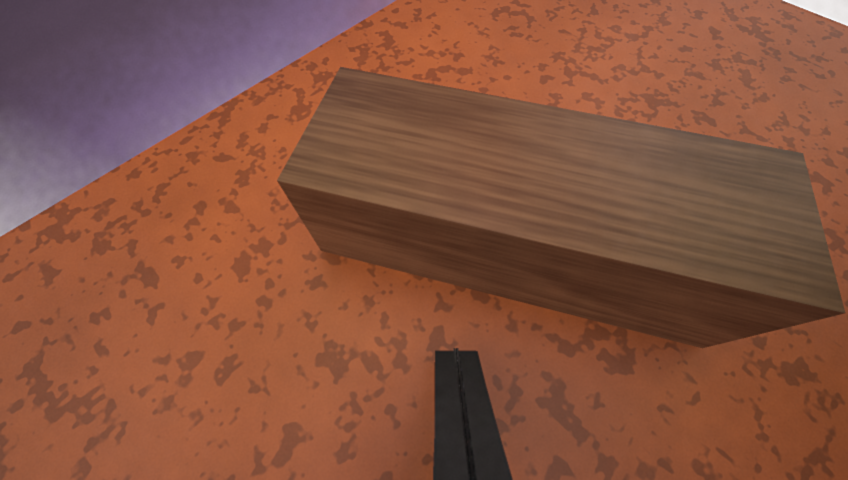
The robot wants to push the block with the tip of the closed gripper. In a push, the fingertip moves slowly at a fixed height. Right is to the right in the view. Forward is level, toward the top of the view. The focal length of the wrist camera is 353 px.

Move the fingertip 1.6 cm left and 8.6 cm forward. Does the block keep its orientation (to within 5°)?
No
